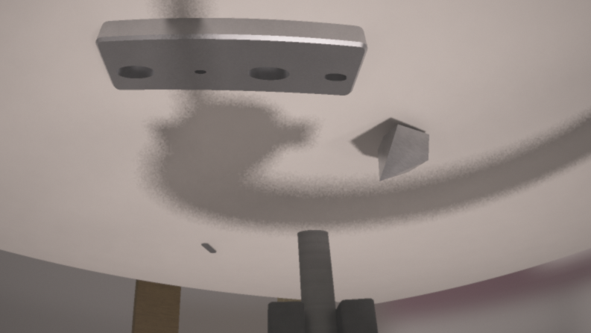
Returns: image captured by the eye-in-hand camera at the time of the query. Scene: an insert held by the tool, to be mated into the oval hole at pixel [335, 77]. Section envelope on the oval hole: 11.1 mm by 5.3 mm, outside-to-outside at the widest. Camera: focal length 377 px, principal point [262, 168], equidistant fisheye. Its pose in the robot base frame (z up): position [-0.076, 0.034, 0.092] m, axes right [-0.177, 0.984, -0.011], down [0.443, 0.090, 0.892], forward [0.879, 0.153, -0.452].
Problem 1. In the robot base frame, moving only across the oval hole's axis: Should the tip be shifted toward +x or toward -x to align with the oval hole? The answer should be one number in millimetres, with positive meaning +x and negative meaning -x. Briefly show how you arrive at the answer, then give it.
Move to the right ≈ 13.2 mm, along [-0.36, 0.93, 0.00]
Move away from the viewer ≈ 20.4 mm, along [0.93, 0.36, 0.00]
x: 13.2 × -0.36 + 20.4 × 0.93 = 14.2 mm
Answer: 14.2

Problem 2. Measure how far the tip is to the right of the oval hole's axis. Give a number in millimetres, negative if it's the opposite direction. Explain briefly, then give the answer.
Tip at [312, 233], oval hole at [335, 77]
Gap along the axis ≈ 78.0 mm
Pushed straight in, it lands at [302, 49]
Its miss has a component of 30.1 px to the left
Scale that way ≈ 2.29 px/mm
Offset = 30.1 / 2.29 = 13.1 mm
Answer: -13.1

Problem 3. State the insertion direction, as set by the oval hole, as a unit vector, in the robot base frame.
[0.00, 0.00, -1.00]

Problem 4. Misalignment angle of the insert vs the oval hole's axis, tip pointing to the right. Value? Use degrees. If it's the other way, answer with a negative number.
-3

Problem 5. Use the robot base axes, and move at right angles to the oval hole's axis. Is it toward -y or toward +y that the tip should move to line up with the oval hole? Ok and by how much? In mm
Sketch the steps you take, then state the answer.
Move to the right ≈ 13.2 mm, along [-0.36, 0.93, 0.00]
Move away from the viewer ≈ 20.4 mm, along [0.93, 0.36, 0.00]
y: 13.2 × 0.93 + 20.4 × 0.36 = 19.6 mm
Answer: +y, 19.6 mm

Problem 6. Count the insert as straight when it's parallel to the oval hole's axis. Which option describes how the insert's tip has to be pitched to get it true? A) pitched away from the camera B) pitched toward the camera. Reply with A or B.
B

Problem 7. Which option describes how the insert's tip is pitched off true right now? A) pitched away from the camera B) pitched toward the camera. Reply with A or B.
A

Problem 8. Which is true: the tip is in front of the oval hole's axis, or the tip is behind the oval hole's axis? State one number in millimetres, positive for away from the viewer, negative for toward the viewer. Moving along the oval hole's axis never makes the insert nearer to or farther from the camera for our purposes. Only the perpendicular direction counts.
-20.4

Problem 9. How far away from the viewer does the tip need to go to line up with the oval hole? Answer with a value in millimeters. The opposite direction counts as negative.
20.4
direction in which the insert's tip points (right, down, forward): [0.00, -0.76, 0.65]
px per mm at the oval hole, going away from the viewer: 1.4
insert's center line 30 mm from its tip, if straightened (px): [315, 330]
